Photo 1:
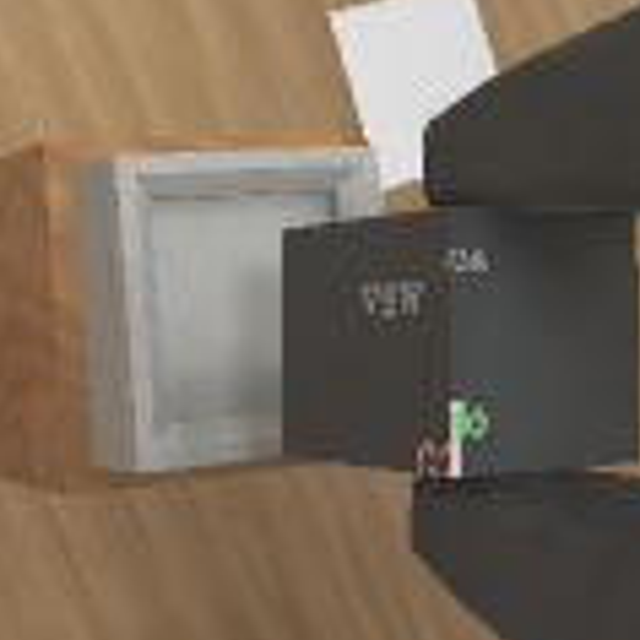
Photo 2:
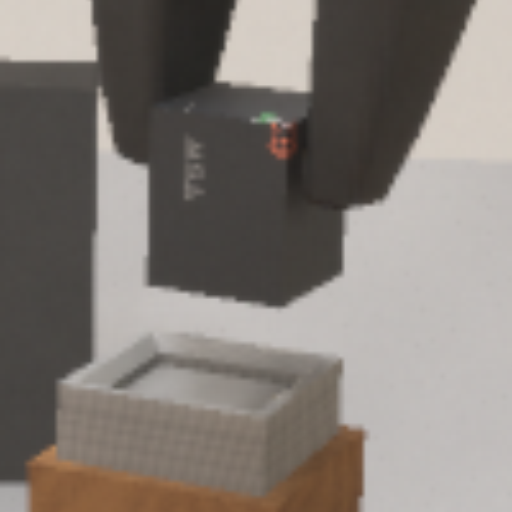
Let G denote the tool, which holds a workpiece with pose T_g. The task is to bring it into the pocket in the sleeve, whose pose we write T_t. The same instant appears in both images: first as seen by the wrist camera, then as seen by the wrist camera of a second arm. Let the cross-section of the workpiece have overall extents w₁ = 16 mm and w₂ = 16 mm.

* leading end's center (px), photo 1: (375, 341)
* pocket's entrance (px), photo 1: (265, 303)
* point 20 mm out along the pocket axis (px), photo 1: (412, 294)
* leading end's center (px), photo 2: (245, 279)
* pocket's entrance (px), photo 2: (202, 370)
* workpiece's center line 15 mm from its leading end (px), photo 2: (249, 147)
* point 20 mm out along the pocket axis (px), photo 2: (207, 195)
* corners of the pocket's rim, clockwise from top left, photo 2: (98, 379), (160, 338), (304, 361), (247, 404)
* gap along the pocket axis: 10.1 mm
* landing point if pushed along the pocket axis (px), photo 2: (242, 366)
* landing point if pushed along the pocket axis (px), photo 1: (305, 342)
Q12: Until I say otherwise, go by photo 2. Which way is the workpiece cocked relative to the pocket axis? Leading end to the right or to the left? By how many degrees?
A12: 0 deg
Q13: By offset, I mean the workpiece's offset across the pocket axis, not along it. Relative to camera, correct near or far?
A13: Near
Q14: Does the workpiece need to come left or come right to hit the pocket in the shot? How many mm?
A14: Left, 4.4 mm
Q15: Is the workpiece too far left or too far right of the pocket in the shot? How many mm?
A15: Right, 4.4 mm
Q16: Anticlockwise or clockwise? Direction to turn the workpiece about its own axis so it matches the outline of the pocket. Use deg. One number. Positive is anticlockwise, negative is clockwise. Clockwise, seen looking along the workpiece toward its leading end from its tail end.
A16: 4
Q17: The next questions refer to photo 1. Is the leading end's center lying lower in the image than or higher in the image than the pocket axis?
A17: lower
